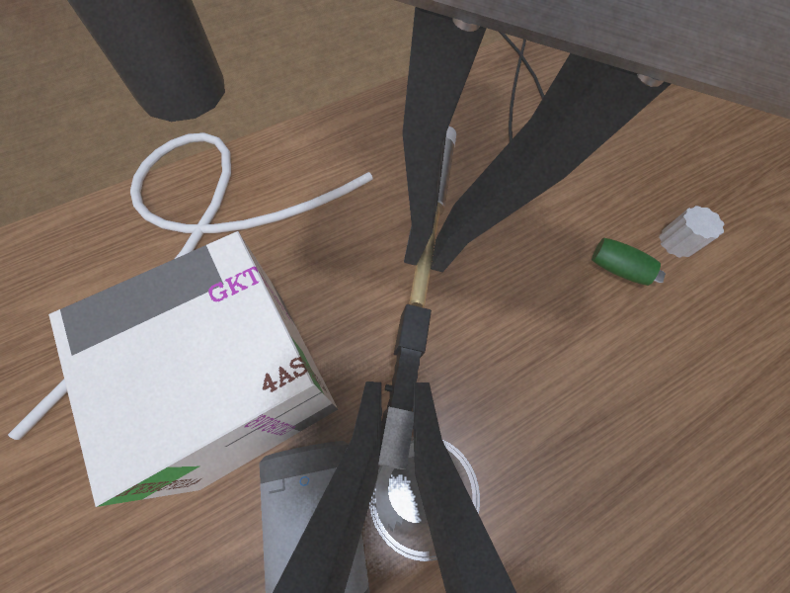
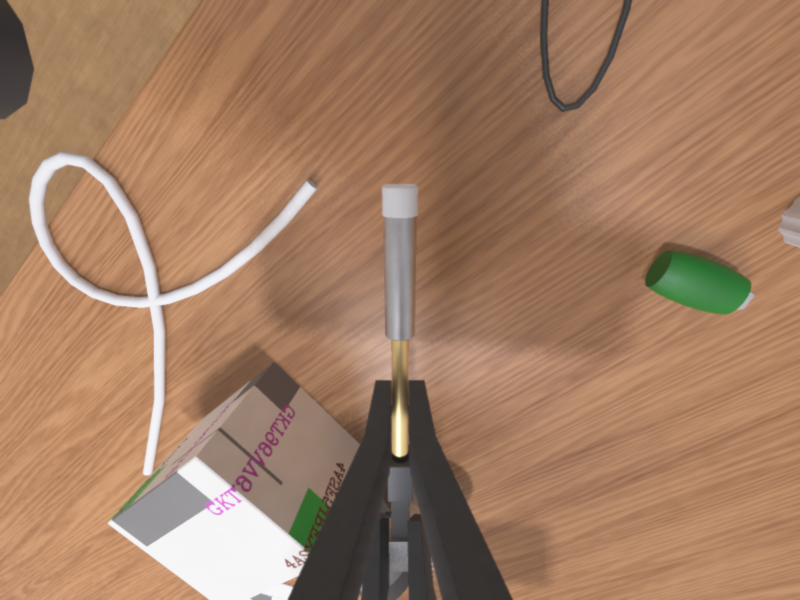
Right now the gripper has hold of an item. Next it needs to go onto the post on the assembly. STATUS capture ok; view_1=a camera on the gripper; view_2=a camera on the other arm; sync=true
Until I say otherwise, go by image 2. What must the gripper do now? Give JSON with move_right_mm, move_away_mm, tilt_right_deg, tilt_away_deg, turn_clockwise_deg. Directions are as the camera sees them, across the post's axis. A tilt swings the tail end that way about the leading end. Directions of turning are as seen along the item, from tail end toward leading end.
{"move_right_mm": -0.2, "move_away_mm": -0.3, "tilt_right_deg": 0, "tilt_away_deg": 0, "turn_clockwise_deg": 0}
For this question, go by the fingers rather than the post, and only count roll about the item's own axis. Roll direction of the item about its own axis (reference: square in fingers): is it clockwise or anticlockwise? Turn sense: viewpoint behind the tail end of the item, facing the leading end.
clockwise
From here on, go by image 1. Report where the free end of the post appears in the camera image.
(416, 306)
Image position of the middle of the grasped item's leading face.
(415, 312)
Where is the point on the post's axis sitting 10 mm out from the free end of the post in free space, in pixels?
(413, 326)
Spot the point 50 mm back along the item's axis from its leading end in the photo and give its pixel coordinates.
(395, 430)
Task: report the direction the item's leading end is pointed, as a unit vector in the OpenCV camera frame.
[0.18, -0.88, 0.44]
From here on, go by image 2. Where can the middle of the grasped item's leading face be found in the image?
(400, 455)
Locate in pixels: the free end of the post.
(400, 450)
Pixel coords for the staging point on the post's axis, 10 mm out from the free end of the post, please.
(400, 468)
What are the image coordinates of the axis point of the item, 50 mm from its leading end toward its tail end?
(400, 538)
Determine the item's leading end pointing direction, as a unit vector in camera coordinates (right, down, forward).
[0.00, -0.94, -0.35]
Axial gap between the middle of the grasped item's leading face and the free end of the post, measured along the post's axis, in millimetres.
3 mm
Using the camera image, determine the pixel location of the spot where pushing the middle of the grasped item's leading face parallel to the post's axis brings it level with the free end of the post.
(400, 449)
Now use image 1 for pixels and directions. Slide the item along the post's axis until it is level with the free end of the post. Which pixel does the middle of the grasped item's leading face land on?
(416, 306)
